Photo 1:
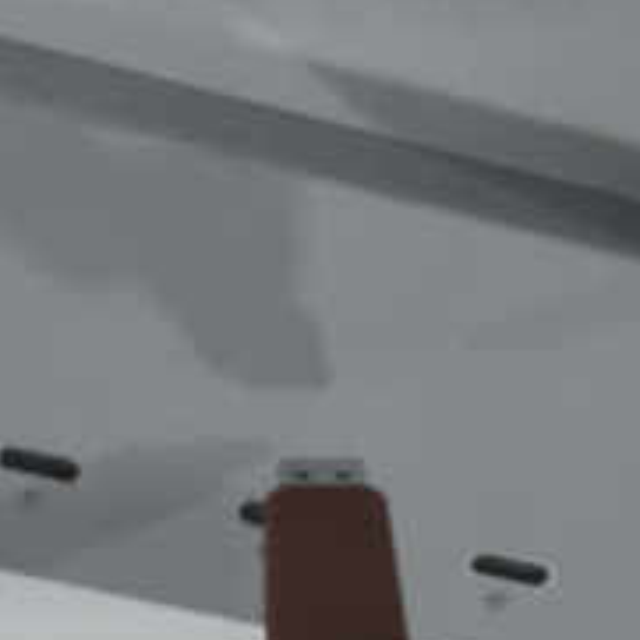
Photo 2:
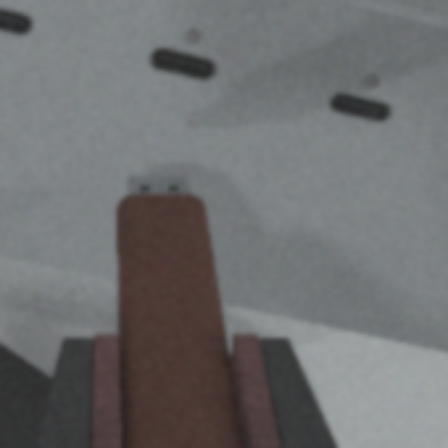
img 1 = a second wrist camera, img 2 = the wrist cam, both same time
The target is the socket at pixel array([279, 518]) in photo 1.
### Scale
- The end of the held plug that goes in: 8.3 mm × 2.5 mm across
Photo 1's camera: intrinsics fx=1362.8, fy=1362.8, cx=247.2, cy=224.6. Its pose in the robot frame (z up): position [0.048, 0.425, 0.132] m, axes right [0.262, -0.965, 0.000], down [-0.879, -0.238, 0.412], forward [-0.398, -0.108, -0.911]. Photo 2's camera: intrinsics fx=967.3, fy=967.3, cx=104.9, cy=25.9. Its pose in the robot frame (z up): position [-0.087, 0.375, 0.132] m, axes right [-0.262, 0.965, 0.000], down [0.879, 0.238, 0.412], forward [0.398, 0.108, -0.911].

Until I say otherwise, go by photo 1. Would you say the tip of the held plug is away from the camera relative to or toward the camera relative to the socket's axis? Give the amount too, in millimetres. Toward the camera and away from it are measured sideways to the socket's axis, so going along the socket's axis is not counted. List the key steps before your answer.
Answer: Photo 1: leading end at (321, 466), socket at (279, 518)
Photo 2: leading end at (157, 181), socket at (183, 64)
Let g be the gap along the axis, d the offset away from photo 1's camera, and s the offset to the right in photo 1
s ≈ 4.4 mm
In photo 1 it looks -4.5 mm out along the axis: 0.59 g + 0.8 d - 0.02 s = -4.5
In photo 2 it looks 14.5 mm out along the axis: 0.45 g - 0.89 d - 0.1 s = 14.5
Solving: g = 9.1 mm, d = -12.2 mm
So: 12.2 mm toward
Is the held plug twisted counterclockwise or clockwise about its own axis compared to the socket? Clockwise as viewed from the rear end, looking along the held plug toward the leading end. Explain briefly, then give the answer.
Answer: Across its leading end, its midline runs from (276, 466) to (365, 466)
Matched to the socket, that would run from (278, 457) to (363, 476)
So it's rolled about 15° counterclockwise
So: Counterclockwise
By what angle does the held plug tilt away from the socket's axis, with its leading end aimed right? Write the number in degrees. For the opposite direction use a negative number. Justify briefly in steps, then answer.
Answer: Leading end at (321, 466)
20 mm back along its center line: (333, 611)
If it were straight, that would be at (333, 611)
The difference has a component of 0.0 px left
At about 12.6 px/mm, that's 0.0 / 12.6 = 0.0 mm
Its rear end leans asin(0.0 / 20) = 0° that way
So: 0
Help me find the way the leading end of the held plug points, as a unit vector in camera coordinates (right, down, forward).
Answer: [0.00, -0.41, 0.91]
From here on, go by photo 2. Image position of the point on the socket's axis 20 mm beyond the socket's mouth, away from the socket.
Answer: (196, 142)
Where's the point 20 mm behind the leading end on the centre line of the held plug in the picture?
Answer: (166, 282)
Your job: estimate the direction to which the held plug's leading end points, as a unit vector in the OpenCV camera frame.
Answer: [0.00, -0.41, 0.91]
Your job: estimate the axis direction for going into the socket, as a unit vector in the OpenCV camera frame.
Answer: [0.00, -0.41, 0.91]
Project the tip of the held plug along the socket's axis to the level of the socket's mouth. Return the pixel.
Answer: (154, 145)
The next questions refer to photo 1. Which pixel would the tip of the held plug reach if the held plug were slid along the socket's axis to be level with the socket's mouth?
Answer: (316, 414)
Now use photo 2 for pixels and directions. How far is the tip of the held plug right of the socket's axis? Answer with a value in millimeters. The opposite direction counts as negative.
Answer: -5.2
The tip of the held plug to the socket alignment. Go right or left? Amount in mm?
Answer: 5.2 mm right
